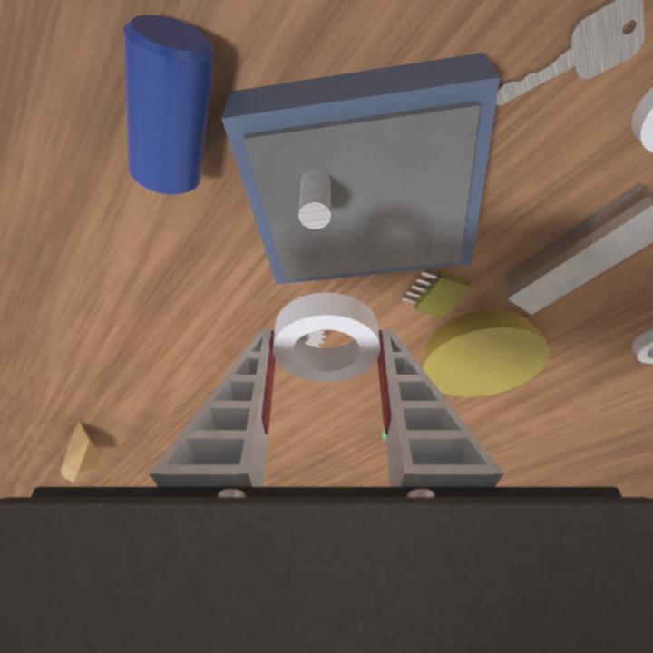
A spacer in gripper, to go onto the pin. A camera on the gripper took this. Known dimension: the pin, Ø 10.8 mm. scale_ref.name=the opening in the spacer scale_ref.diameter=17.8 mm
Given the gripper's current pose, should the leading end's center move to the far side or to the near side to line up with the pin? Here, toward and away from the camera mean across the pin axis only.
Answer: near side

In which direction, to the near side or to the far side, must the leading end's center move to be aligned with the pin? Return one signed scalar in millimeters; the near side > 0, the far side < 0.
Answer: 5

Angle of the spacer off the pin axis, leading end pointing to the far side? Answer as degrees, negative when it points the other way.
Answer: 2.2

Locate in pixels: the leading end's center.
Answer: [326, 328]

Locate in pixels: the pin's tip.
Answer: [314, 216]

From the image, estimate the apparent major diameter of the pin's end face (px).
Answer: 32

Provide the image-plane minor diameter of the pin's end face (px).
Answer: 27

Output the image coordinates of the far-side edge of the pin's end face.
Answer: [314, 229]

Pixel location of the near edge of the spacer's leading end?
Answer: [327, 291]

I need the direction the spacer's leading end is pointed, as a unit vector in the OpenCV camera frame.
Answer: [-0.01, -0.75, 0.66]

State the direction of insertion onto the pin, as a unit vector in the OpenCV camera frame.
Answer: [0.00, -0.77, 0.63]

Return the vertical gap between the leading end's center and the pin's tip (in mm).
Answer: 44

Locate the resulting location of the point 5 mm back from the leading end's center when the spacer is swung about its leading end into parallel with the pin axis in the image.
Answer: [326, 342]

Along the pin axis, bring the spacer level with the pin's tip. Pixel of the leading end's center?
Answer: [326, 227]
